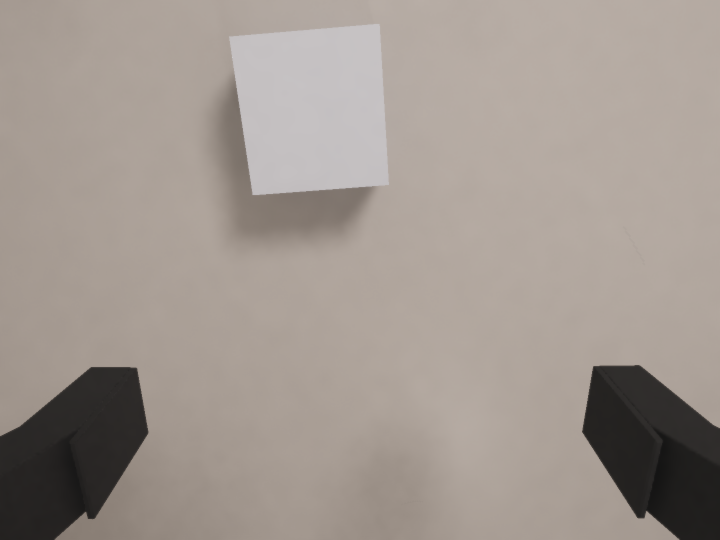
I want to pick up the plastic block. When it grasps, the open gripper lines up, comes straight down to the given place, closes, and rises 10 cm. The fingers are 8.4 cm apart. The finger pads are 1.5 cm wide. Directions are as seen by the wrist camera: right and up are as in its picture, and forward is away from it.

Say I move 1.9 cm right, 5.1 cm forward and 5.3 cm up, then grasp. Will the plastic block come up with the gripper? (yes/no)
no

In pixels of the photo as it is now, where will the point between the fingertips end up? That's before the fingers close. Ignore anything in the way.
(426, 172)
